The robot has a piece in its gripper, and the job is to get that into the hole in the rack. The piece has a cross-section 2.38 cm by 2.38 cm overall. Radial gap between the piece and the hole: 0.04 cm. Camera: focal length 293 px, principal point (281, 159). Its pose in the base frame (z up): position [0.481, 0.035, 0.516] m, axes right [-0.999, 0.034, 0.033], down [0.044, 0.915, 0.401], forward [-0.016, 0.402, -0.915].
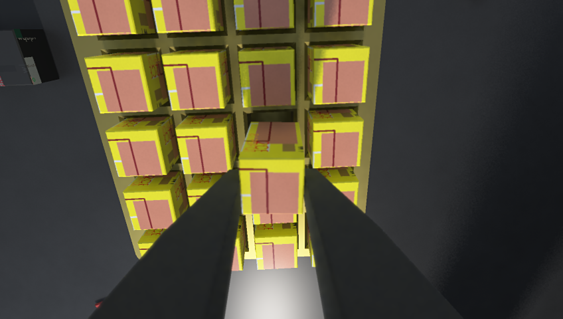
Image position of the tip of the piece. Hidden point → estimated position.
(275, 144)
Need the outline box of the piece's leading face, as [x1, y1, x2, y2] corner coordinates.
[252, 122, 297, 164]
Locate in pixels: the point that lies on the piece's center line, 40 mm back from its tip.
(272, 180)
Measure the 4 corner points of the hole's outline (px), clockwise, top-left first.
(246, 114), (293, 112), (294, 155), (250, 157)
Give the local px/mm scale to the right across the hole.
1.8
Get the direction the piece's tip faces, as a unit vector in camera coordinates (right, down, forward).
[0.00, -0.40, 0.92]
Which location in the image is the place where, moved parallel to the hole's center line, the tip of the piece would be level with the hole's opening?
(274, 138)
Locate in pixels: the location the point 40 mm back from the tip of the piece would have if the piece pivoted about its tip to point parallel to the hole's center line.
(276, 180)
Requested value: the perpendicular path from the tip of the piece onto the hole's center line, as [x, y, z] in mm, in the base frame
[1.9, -1.8, 0.0]
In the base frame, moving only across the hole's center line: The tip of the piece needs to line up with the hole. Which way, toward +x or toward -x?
+x
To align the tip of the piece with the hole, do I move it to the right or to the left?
left
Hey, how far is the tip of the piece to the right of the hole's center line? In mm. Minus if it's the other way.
2
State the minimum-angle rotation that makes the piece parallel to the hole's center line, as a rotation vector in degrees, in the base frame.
[0, -2, 0]
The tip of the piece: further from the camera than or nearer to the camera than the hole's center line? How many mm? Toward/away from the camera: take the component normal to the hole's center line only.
further, 2 mm
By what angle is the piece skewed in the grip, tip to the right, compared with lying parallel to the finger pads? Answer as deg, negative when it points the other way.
2
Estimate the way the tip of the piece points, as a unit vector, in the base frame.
[-0.04, 0.00, -1.00]
